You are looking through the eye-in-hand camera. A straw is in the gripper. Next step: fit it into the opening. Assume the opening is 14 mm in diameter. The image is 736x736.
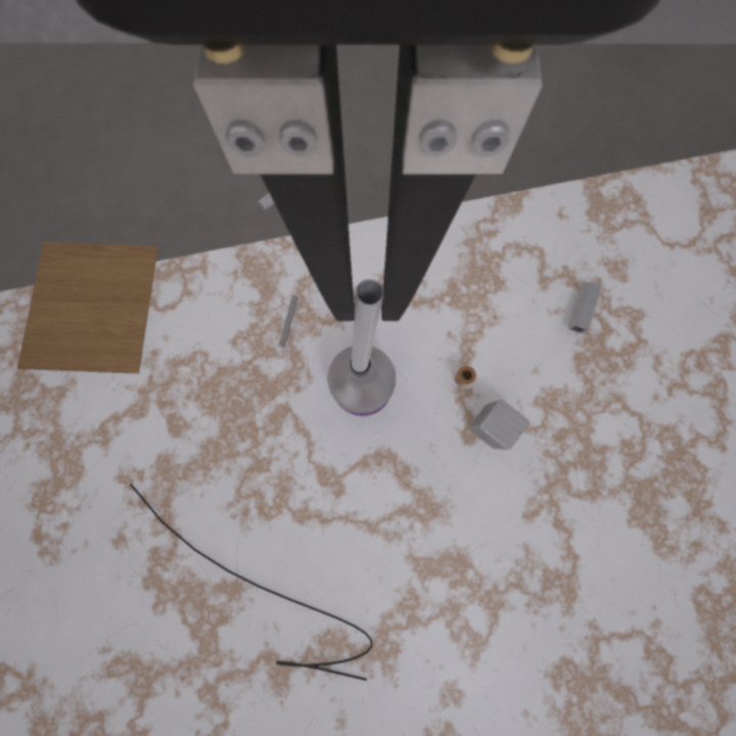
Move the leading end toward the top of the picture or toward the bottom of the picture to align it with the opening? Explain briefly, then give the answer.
Leading end at (359, 363), opening at (360, 363)
Gap along the axis ≈ 12.9 mm
Pushed straight in, it lands at (360, 367)
Its miss has a component of 3.6 px toward the bottom of the picture
Scale that way ≈ 1.48 px/mm
Offset = 3.6 / 1.48 = 2.4 mm
Final answer: up

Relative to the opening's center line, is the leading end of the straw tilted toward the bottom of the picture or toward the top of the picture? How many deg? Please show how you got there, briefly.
Leading end at (359, 363)
50 mm back along its center line: (362, 340)
If it were straight, that would be at (357, 344)
The difference has a component of 3.5 px toward the top of the picture
At about 1.91 px/mm, that's 3.5 / 1.91 = 1.8 mm
Its rear end leans asin(1.8 / 50) = 2° that way, so its leading end points toward the bottom of the picture
Final answer: down, 2°

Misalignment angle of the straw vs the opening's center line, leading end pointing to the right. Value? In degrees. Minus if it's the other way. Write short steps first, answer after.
Leading end at (359, 363)
50 mm back along its center line: (362, 340)
If it were straight, that would be at (357, 344)
The difference has a component of 5.2 px to the right
At about 1.97 px/mm, that's 5.2 / 1.97 = 2.6 mm
Its rear end leans asin(2.6 / 50) = 3° that way, so its leading end points to the left
Final answer: -3

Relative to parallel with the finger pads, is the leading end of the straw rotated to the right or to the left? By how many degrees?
left, 3°

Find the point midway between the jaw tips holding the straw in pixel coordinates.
(367, 313)

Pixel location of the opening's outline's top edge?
(360, 353)

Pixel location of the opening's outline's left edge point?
(349, 363)

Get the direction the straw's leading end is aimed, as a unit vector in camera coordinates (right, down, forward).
[-0.05, 0.22, 0.97]

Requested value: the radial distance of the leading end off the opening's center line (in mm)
2.5 mm
